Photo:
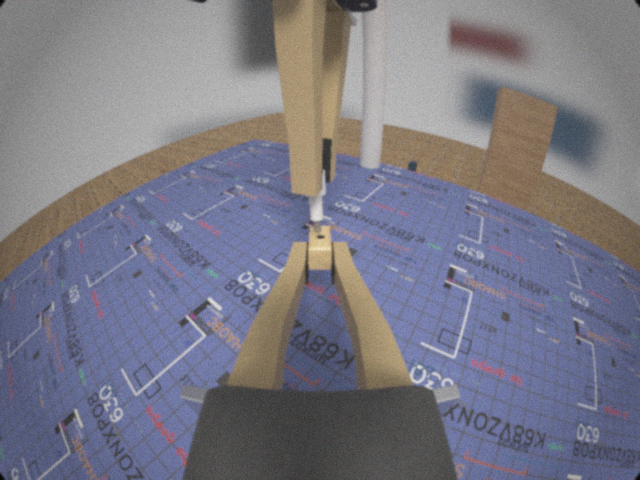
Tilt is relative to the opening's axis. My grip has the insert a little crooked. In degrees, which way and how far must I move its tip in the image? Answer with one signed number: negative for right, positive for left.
3.2°
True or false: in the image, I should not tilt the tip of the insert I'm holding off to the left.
False
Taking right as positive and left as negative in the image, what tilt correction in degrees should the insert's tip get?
-3.2°
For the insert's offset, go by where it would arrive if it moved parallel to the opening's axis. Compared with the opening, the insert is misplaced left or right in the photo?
Left
